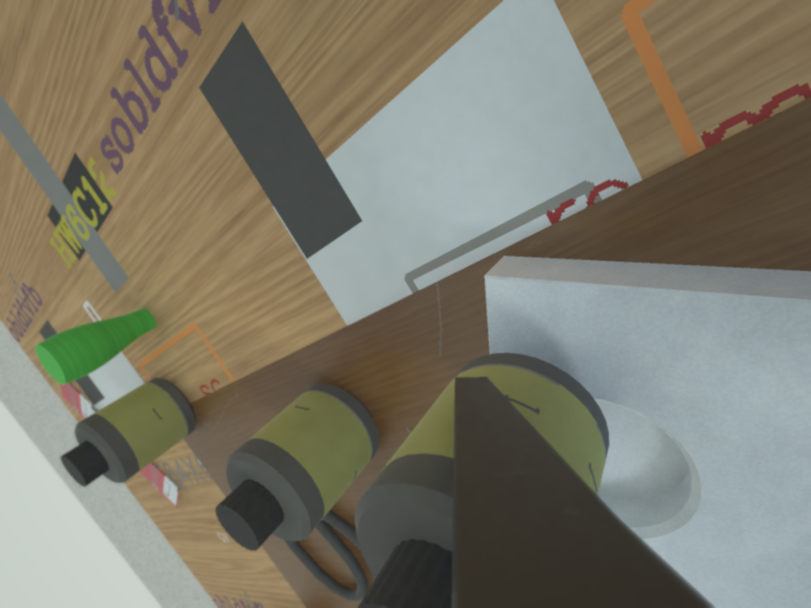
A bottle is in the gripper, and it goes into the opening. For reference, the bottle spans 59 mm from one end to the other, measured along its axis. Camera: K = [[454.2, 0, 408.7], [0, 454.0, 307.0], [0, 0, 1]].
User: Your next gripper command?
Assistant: Shift the bottle 0.0208 m right and 0.0166 m away from the camera. Then push it straight in.
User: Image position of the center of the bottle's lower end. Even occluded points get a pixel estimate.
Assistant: (524, 418)
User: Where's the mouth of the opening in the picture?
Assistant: (597, 471)
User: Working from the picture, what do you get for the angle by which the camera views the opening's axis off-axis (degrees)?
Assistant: 45 degrees
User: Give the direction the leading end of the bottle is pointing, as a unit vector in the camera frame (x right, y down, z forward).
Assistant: [0.49, -0.42, 0.76]
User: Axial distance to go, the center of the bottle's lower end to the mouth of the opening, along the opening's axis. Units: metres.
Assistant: 0.0101 m
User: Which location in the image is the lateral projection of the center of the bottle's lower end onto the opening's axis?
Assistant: (590, 498)
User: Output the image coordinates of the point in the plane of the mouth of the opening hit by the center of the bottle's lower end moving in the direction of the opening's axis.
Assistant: (536, 395)
